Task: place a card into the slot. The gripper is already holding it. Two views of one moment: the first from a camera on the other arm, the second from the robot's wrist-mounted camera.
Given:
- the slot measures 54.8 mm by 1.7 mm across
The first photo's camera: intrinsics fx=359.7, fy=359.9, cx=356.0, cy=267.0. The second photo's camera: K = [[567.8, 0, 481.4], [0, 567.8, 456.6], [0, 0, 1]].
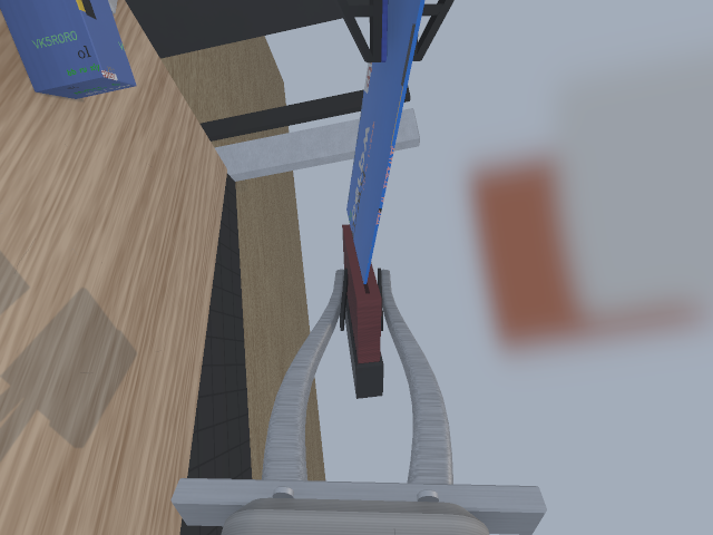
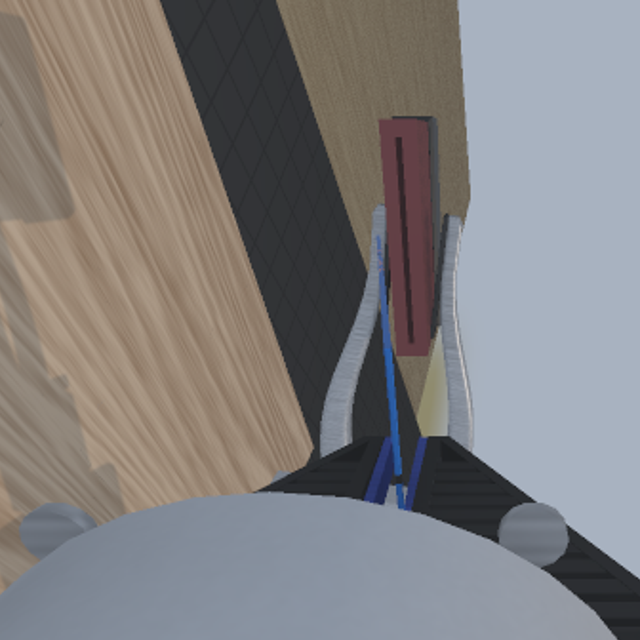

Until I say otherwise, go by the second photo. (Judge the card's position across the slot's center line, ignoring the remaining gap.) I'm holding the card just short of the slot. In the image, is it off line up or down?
down
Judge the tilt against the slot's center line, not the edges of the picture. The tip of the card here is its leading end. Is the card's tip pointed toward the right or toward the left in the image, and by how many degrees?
Toward the left, 10°
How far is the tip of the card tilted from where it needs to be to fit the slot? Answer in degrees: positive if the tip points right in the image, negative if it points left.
-10°
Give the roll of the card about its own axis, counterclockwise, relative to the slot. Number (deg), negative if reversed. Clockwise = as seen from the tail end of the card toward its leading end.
0
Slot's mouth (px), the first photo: [358, 256]
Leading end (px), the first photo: [354, 241]
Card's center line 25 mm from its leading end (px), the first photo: [365, 177]
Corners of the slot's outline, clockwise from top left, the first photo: [350, 228], [353, 228], [369, 292], [365, 292]
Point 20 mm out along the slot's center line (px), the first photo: [358, 216]
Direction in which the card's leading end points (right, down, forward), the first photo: [-0.15, 0.82, 0.55]
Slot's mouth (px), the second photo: [405, 249]
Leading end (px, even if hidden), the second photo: [387, 342]
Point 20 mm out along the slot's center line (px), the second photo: [396, 263]
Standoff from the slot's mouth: 20 mm
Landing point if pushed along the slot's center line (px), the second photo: [396, 320]
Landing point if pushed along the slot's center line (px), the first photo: [355, 283]
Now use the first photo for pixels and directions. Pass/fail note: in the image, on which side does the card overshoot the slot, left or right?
Left
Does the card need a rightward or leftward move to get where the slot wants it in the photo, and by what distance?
Rightward, 2 mm
